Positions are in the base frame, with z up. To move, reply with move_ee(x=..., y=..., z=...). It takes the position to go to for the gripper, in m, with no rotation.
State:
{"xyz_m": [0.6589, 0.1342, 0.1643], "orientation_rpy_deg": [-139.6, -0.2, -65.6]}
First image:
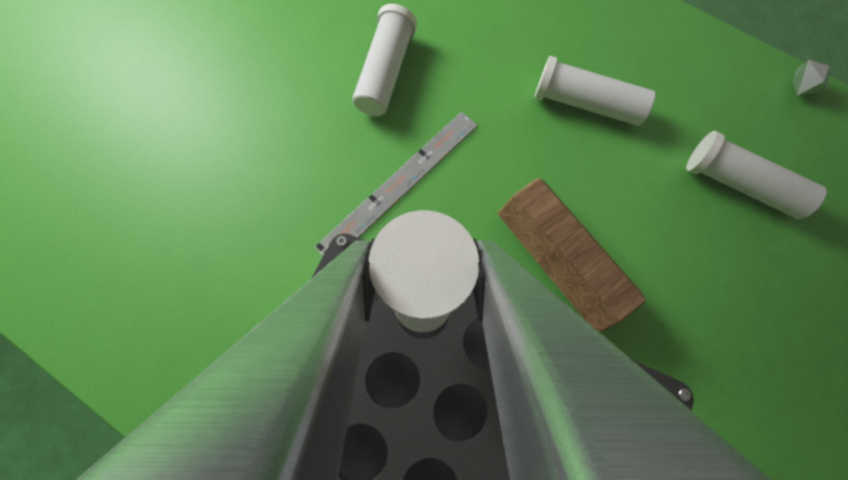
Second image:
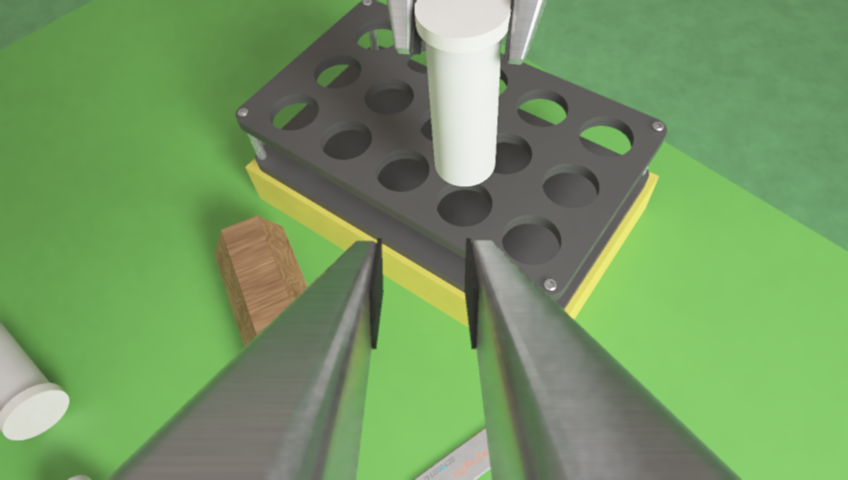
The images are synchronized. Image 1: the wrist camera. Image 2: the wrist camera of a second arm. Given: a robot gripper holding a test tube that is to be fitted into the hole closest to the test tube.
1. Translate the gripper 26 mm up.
move_ee(x=0.6589, y=0.1342, z=0.1903)
